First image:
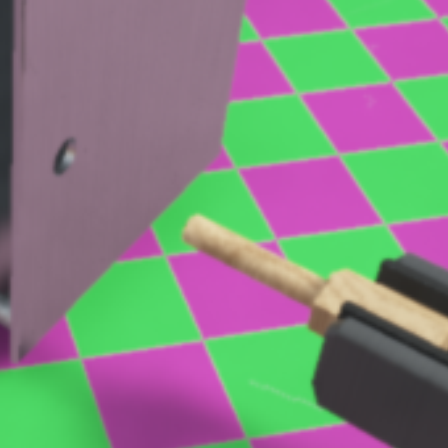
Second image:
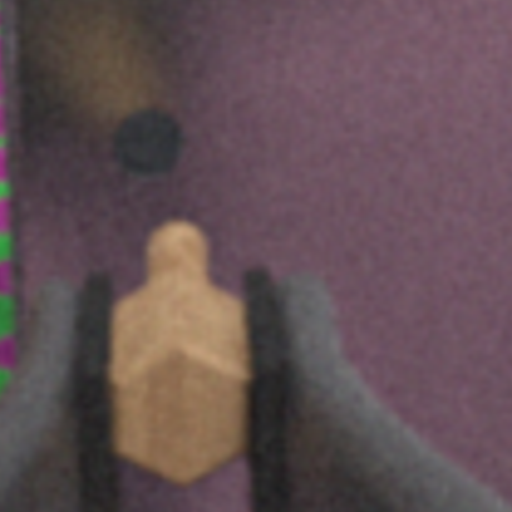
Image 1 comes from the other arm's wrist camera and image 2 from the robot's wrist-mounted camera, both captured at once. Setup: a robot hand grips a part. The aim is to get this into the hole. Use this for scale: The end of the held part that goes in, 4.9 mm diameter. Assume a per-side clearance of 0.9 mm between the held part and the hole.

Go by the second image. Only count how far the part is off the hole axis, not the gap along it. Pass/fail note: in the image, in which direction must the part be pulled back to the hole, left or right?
Left
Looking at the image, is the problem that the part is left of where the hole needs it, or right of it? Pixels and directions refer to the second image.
It's right of it.
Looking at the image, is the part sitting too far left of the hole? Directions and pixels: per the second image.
No
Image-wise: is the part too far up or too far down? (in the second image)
Too far down
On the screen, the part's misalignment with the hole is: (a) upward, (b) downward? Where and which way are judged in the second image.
(b) downward
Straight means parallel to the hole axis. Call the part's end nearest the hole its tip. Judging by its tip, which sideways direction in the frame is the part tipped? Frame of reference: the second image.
Right
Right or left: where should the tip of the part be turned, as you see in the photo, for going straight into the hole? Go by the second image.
left
